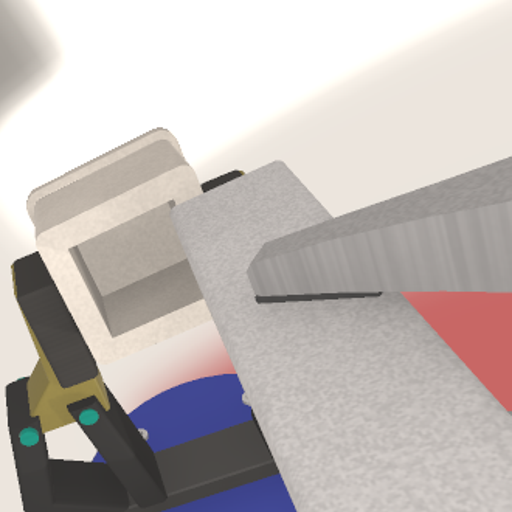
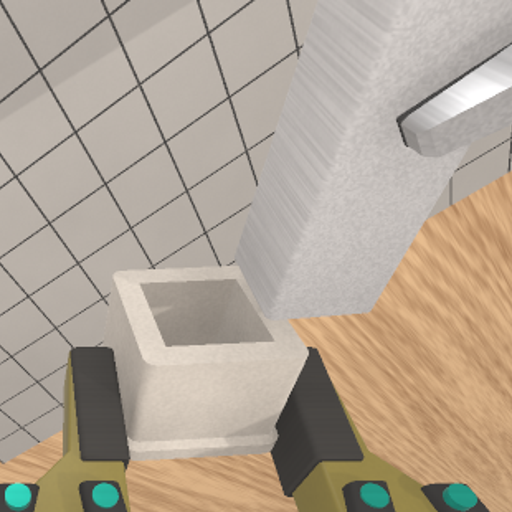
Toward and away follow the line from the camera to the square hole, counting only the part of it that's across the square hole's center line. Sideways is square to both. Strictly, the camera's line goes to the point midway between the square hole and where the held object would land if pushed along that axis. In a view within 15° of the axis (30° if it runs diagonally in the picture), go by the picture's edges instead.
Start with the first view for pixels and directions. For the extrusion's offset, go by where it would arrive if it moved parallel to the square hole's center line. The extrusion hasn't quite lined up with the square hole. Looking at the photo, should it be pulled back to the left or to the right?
It should be pulled back to the left.
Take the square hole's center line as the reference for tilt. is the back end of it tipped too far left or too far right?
left
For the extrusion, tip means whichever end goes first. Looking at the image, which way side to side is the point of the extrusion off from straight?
Right
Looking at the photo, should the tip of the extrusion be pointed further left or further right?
It should be pointed further left.
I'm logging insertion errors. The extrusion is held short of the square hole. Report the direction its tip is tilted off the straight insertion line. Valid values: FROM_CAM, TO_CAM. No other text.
TO_CAM
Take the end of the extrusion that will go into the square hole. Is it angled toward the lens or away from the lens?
Toward the lens
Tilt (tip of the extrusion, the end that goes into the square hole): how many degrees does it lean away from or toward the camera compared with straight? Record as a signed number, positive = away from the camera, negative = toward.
-6°
